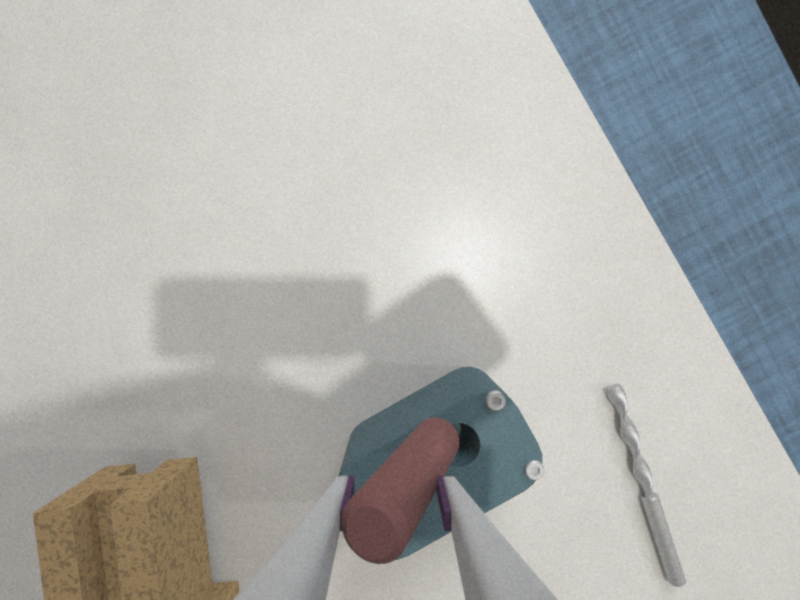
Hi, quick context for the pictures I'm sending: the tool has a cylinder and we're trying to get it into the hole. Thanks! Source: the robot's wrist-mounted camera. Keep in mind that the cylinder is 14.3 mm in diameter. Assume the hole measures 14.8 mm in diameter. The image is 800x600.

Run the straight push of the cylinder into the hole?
No. Swing the cylinder's rear end 17 degrees right and 6 degrees to the far side, pivoting on its tip. Move the cylinder 5.5 mm right and 6.2 mm to the far side. Then push it straight in.

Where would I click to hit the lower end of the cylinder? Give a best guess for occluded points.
(437, 438)

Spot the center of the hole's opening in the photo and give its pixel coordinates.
(458, 445)

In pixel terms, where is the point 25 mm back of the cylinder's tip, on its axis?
(417, 467)

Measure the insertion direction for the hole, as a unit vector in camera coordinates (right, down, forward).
[0.00, -0.03, 1.00]

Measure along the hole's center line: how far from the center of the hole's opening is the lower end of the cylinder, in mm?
5.6 mm

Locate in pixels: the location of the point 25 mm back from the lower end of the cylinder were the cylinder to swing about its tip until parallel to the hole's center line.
(446, 470)

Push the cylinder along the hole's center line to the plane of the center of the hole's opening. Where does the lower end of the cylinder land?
(436, 432)
